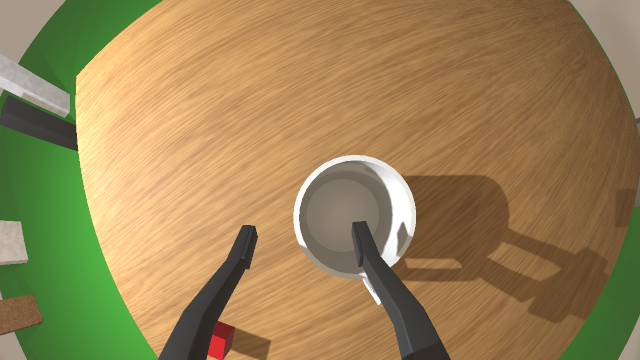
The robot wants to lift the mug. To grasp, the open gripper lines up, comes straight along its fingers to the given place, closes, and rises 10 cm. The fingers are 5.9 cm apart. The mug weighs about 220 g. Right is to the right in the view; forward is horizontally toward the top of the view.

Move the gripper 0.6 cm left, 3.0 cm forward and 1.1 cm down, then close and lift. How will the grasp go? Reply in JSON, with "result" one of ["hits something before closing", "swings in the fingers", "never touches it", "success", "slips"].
{"result": "success"}
